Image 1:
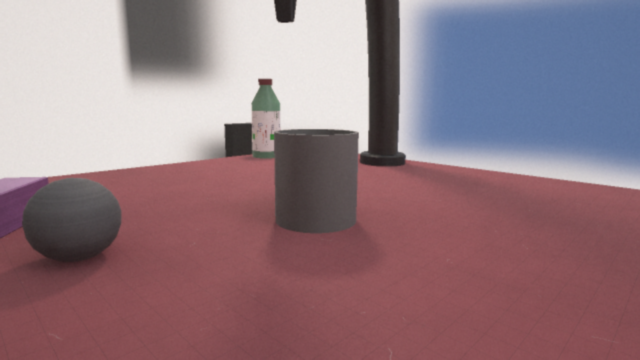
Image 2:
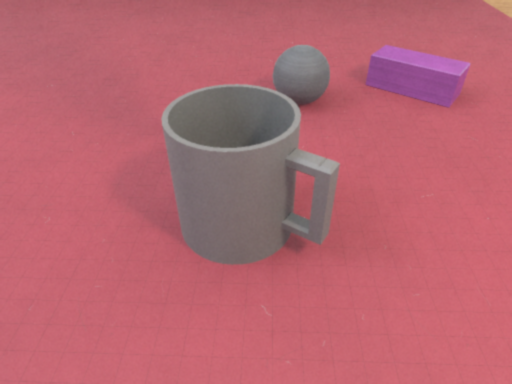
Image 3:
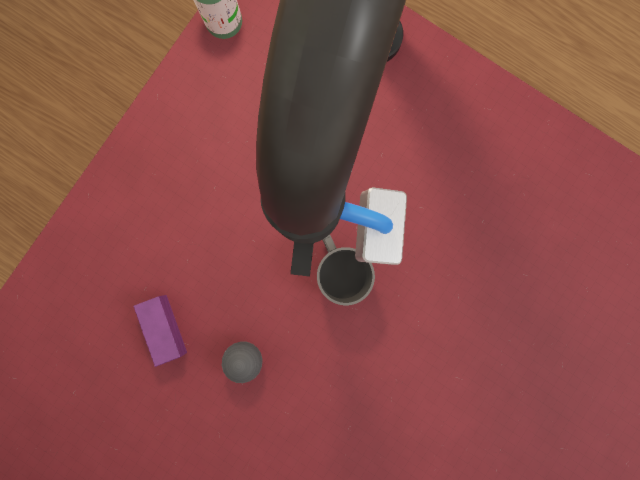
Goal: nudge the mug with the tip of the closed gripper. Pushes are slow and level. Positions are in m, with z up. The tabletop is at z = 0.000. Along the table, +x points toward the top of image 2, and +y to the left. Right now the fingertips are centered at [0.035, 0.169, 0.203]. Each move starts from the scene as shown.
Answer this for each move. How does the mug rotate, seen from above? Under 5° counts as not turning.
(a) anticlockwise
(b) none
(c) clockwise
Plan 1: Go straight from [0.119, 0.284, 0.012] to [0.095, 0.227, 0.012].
c
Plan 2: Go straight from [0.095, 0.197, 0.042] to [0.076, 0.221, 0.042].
b
